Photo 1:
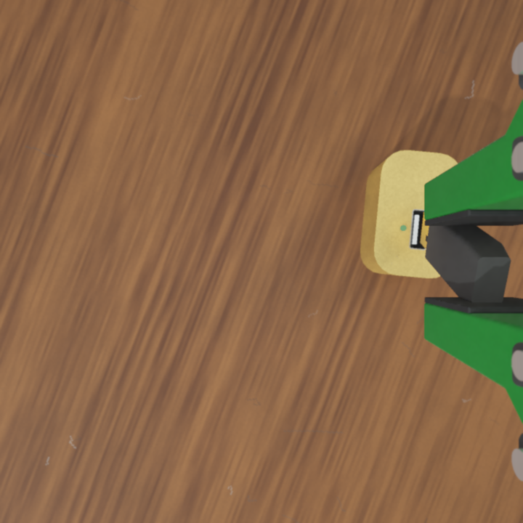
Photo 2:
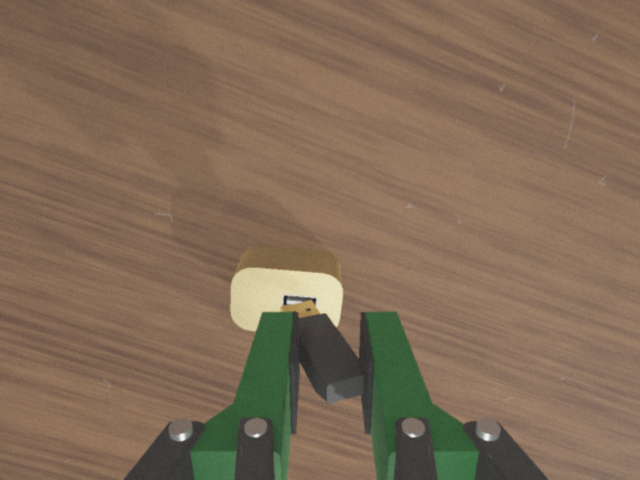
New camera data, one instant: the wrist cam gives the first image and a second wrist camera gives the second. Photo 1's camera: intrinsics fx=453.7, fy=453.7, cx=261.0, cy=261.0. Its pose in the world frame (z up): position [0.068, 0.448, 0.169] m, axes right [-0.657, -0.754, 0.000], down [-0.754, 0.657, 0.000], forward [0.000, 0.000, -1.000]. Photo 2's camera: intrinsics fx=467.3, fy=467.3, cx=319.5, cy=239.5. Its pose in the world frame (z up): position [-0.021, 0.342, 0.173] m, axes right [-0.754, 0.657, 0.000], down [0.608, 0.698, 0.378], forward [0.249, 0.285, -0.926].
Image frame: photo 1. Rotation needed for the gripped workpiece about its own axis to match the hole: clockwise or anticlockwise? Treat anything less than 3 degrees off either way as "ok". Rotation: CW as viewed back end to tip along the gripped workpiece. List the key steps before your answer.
Across its tip, its midline runs from (427, 243) to (431, 206)
Matched to the hole, that would run from (425, 243) to (433, 206)
So it's rolled about 5° anticlockwise
So: clockwise
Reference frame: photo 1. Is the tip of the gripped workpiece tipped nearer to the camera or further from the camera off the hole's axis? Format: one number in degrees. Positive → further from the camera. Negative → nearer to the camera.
7
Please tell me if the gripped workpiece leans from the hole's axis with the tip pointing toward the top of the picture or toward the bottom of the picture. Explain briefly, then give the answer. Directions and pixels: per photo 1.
Tip at (429, 224)
30 mm back along its center line: (466, 258)
If it were straight, that would be at (474, 215)
The difference has a component of 41.1 px toward the bottom of the picture
At about 4.0 px/mm, that's 41.1 / 4.0 = 10.3 mm
Its back end leans asin(10.3 / 30) = 20° that way, so its tip points toward the top of the picture
So: up
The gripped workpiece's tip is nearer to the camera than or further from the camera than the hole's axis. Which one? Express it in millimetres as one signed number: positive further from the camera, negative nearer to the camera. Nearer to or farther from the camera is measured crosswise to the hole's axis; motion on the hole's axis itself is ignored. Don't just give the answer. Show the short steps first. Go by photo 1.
Photo 1: tip at (429, 224), hole at (419, 229)
Photo 2: tip at (296, 308), hole at (299, 302)
Let g be the gap along the axis, d the offset away from photo 1's camera, and s the offset downward in photo 1
s ≈ -0.8 mm
In photo 1 it looks 3.2 mm out along the axis: 0.33 g + 0.94 d + 0.01 s = 3.2
In photo 2 it looks 2.3 mm out along the axis: 0.5 g - 0.83 d - 0.25 s = 2.3
Solving: g = 6.2 mm, d = 1.2 mm
So: 1.2
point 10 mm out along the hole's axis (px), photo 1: (430, 227)
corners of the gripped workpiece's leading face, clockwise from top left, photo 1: (424, 206), (439, 206), (434, 243), (419, 243)
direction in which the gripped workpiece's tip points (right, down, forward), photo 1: [0.04, -0.36, 0.93]
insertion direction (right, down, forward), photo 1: [0.00, 0.00, 1.00]
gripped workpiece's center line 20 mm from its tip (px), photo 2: (315, 339)
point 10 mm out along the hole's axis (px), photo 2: (298, 316)
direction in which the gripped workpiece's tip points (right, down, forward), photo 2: [-0.36, -0.39, 0.85]
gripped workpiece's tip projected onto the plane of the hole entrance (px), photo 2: (296, 299)
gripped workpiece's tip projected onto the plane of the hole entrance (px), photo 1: (422, 226)
